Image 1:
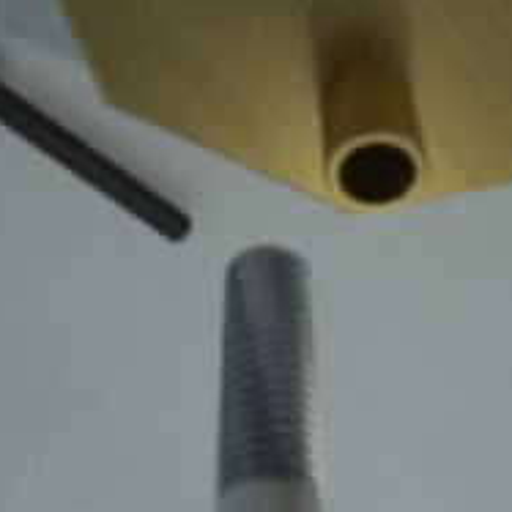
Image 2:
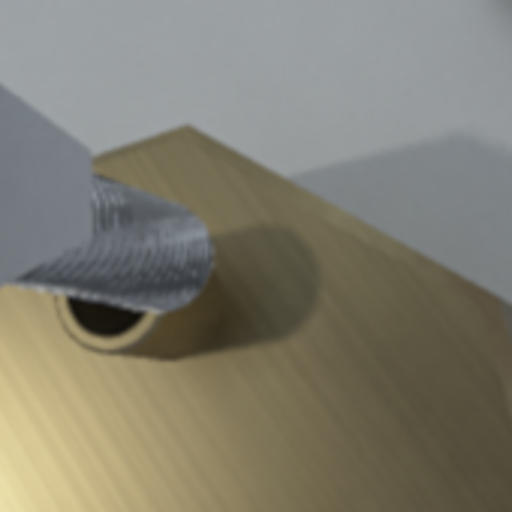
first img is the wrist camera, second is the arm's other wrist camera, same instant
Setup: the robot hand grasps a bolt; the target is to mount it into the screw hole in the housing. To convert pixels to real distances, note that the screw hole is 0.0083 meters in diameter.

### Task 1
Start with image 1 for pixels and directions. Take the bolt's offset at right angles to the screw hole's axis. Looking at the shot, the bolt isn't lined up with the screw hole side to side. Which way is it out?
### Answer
Left

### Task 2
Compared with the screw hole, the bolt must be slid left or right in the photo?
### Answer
Right

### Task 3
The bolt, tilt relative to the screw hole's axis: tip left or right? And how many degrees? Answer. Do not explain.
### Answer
left, 0.4°

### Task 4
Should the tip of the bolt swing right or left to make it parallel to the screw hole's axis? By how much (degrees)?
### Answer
right, 0.4°

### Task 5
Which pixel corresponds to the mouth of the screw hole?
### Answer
(377, 174)

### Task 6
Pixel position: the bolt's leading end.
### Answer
(268, 274)

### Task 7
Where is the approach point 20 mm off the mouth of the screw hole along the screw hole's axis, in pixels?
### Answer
(396, 316)

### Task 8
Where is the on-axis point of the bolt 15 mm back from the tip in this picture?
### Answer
(268, 405)

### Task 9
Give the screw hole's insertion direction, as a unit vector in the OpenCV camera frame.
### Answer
[0.01, -0.71, 0.70]

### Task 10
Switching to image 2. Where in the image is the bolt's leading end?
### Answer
(164, 257)

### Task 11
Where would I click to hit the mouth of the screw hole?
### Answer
(108, 289)

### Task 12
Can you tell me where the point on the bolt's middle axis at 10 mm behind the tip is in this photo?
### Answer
(103, 240)

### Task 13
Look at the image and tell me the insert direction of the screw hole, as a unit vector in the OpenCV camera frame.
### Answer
[0.38, 0.20, 0.90]

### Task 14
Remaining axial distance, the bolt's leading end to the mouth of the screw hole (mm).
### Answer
14 mm

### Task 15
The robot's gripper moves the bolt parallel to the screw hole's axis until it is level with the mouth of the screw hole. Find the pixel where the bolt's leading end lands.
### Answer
(230, 277)

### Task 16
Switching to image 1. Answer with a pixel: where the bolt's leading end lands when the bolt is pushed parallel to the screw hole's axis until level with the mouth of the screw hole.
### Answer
(269, 181)

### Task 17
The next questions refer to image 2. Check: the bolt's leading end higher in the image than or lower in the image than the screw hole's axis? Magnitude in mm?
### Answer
higher, 3 mm

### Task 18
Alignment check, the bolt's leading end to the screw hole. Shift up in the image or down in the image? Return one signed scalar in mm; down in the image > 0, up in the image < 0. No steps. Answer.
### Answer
3

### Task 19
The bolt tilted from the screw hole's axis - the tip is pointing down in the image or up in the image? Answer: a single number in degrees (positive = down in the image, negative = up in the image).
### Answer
-0.5
